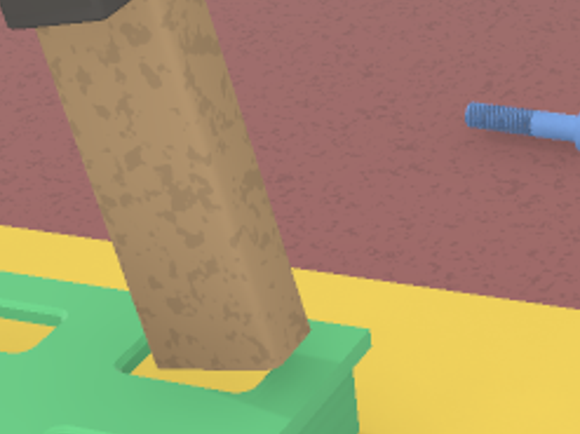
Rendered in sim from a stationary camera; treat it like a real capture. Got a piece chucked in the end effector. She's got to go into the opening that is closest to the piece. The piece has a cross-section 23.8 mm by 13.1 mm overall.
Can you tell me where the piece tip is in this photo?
(233, 348)
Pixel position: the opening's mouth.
(200, 358)
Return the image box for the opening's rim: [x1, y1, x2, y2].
[114, 327, 285, 391]
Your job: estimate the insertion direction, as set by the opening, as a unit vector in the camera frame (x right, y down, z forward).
[0.09, 0.89, 0.44]
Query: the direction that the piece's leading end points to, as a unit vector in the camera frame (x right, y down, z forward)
[0.26, 0.88, 0.39]
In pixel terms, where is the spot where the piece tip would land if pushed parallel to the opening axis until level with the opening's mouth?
(235, 363)
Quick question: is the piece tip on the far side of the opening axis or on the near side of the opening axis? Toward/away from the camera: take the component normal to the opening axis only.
Near side
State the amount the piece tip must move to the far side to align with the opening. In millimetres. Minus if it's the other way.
3.2
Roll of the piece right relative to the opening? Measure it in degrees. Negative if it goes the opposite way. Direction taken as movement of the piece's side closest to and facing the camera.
-1
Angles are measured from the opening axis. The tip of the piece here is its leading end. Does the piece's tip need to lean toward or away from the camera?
It needs to lean away from the camera.
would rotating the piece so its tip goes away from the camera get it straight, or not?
yes
